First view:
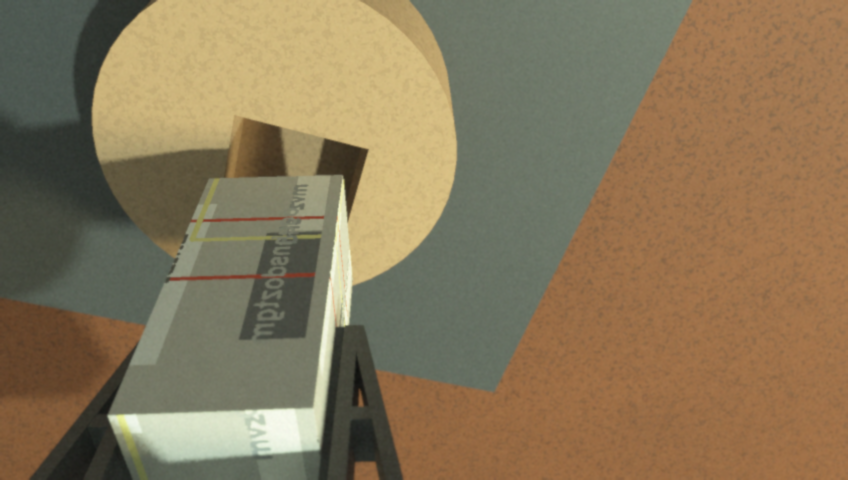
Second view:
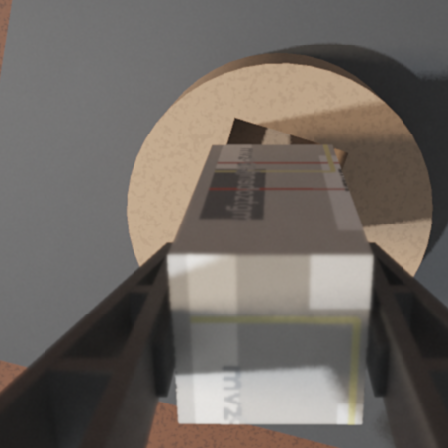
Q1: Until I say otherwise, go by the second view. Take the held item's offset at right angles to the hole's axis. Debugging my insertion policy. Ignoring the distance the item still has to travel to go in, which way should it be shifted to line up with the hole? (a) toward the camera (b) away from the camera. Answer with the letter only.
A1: b
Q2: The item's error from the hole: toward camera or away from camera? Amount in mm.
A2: Toward camera, 2 mm.
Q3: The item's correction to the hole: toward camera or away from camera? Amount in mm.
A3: Away from camera, 2 mm.
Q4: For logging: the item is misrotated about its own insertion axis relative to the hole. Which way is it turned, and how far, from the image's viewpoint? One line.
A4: counterclockwise 18 degrees
